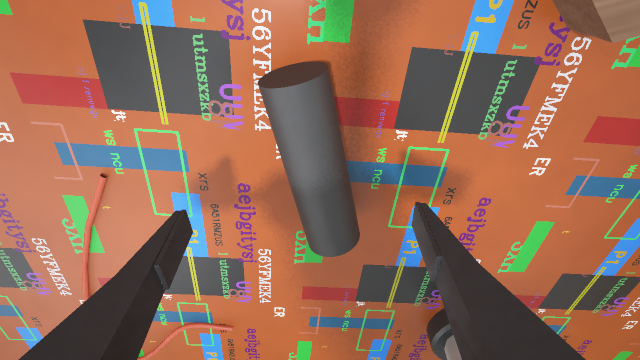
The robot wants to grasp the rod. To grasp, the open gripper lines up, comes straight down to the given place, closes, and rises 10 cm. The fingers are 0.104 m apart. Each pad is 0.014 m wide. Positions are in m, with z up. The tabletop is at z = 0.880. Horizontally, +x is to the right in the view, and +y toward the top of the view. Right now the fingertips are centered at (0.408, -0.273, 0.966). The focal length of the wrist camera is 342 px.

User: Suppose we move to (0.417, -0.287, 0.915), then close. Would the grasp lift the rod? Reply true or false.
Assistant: false

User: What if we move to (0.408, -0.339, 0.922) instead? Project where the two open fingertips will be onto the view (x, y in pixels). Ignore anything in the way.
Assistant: (230, 251) and (382, 246)

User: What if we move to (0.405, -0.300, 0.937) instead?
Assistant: (209, 222) and (388, 216)

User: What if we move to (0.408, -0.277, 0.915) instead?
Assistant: (217, 169) and (391, 164)

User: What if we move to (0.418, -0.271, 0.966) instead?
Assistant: (210, 218) and (434, 210)

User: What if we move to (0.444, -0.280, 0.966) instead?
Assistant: (268, 230) and (485, 223)

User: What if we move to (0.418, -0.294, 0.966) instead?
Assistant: (219, 251) and (426, 245)

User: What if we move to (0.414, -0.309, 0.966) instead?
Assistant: (216, 272) and (414, 266)

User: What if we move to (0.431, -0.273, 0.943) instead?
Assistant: (247, 191) and (446, 185)
